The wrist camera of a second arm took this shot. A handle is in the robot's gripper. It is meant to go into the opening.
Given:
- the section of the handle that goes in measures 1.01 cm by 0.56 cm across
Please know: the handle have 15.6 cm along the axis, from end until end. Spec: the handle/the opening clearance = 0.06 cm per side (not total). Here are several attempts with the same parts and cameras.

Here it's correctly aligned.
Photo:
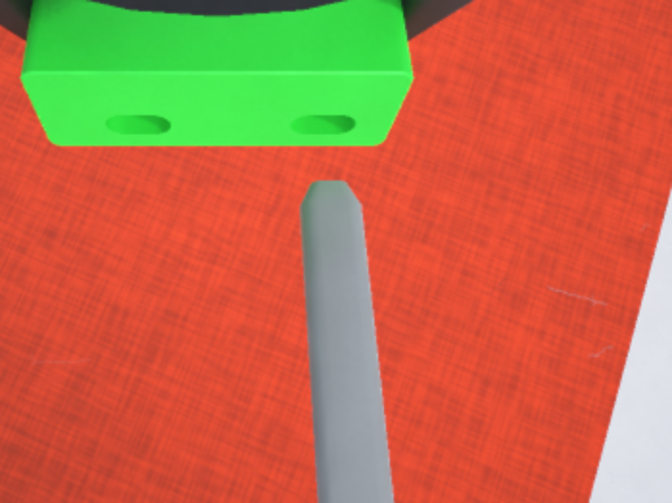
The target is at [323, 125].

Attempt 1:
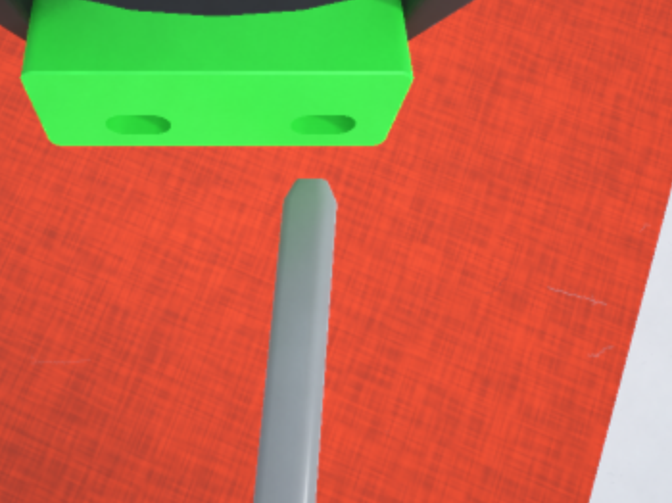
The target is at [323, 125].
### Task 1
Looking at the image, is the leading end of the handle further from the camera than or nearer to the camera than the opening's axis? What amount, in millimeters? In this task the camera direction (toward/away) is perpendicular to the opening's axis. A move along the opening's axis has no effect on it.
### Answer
further, 10.9 mm
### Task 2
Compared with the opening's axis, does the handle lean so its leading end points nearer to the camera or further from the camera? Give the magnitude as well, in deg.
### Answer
nearer, 8 degrees
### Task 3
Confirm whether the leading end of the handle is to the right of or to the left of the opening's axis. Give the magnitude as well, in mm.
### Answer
left, 2.9 mm
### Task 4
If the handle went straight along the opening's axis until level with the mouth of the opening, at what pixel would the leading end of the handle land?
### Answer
[309, 154]

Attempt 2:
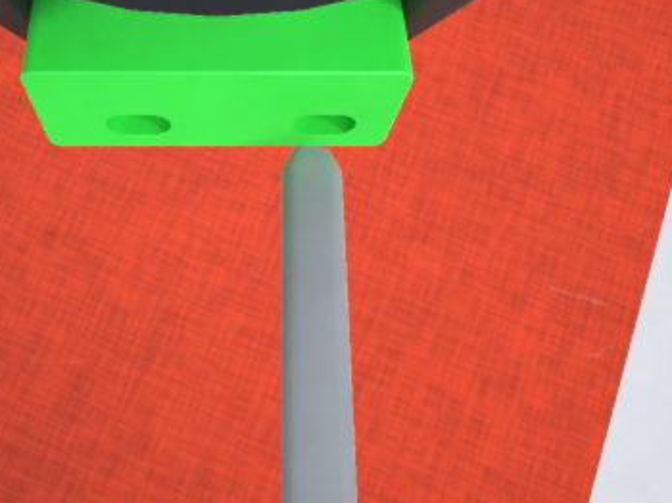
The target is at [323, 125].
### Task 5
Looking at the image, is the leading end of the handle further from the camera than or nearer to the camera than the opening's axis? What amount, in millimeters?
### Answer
nearer, 0.5 mm
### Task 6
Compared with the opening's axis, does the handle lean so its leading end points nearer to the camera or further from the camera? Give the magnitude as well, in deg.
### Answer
further, 1 degree
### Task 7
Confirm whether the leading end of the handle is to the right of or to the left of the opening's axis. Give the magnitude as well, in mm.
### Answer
left, 2.4 mm
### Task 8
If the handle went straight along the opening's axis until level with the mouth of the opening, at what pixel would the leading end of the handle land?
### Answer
[309, 124]

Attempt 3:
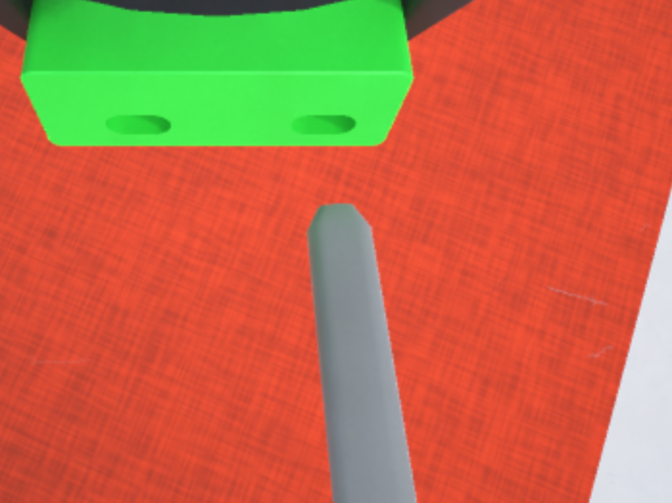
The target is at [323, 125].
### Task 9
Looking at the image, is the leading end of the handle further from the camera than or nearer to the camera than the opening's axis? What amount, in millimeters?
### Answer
nearer, 1.3 mm
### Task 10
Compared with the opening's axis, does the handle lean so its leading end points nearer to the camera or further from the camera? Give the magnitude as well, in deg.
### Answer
further, 10 degrees
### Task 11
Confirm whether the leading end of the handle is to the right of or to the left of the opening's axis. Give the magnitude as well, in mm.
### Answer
right, 0.9 mm
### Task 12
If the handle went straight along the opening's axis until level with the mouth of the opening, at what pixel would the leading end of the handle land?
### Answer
[327, 121]

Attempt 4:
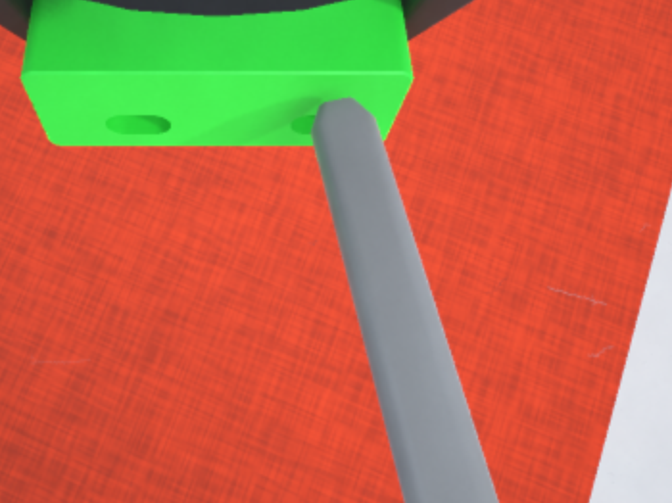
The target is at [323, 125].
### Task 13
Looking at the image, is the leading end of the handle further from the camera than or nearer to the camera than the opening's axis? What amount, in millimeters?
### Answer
nearer, 11.9 mm
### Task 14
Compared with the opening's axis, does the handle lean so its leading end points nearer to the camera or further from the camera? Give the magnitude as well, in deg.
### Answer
further, 2 degrees
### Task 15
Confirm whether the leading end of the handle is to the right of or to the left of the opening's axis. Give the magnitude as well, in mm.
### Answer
right, 2.5 mm
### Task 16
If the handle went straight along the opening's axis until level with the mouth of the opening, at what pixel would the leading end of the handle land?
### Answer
[335, 87]

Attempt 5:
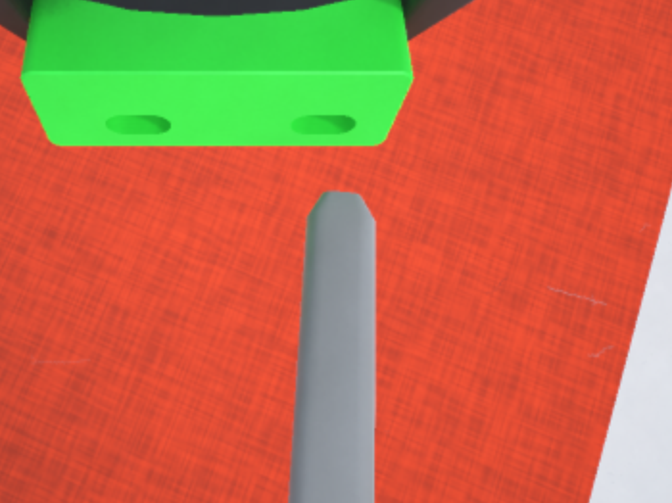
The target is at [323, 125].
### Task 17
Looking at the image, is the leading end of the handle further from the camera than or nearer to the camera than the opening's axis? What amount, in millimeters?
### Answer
nearer, 7.8 mm
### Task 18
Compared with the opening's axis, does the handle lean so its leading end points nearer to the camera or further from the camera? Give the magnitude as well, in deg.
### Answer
further, 6 degrees
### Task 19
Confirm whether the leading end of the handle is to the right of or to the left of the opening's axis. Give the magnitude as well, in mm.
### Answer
right, 1.9 mm
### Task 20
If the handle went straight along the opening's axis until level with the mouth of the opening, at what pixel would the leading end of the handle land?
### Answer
[332, 101]
